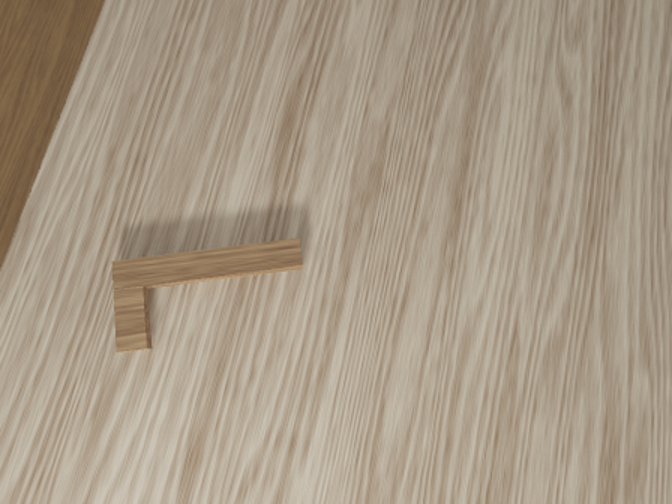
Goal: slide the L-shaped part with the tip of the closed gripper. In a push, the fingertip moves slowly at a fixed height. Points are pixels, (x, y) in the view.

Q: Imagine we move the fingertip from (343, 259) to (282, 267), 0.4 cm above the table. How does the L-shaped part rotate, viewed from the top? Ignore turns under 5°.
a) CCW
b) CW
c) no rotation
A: c
